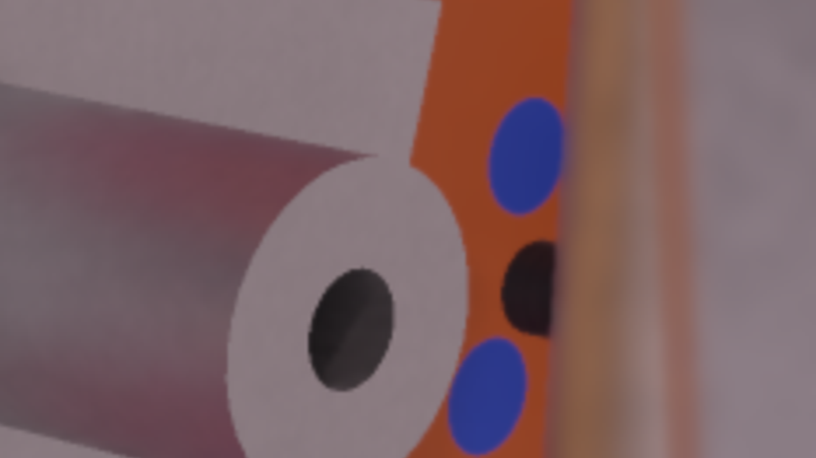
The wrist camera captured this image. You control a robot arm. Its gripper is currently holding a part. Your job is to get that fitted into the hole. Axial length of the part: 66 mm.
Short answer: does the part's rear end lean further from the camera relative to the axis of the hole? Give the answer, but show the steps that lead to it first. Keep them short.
If it were straight, the part would be seen about 52° from end-on
It's seen about 44° from end-on
Its rear end leans 52 - 44 = 8° nearer to the camera, so its leading end points further from the camera
So: no
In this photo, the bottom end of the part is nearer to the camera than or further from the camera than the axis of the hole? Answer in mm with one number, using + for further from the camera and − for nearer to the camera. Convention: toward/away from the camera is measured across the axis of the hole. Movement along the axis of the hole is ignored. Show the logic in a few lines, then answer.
Leading end at [530, 285], hole at [351, 329]
Gap along the axis ≈ 11.9 mm
Pushed straight in, it lands at [312, 239]
Its miss has a component of 61.1 px nearer to the camera
Scale that way ≈ 15.62 px/mm
Offset = 61.1 / 15.62 = 3.9 mm
So: -3.9
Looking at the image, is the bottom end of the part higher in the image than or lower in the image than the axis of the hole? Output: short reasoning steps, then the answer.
Leading end at [530, 285], hole at [351, 329]
Gap along the axis ≈ 11.9 mm
Pushed straight in, it lands at [312, 239]
Its miss has a component of 79.5 px toward the top of the picture
Scale that way ≈ 23.76 px/mm
Offset = 79.5 / 23.76 = 3.3 mm
So: higher
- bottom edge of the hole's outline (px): [336, 390]
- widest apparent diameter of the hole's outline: 126 px
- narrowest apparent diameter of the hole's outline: 82 px
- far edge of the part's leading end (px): [564, 293]
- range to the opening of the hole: 18.2 cm
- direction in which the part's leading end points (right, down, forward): [-0.81, -0.07, 0.59]
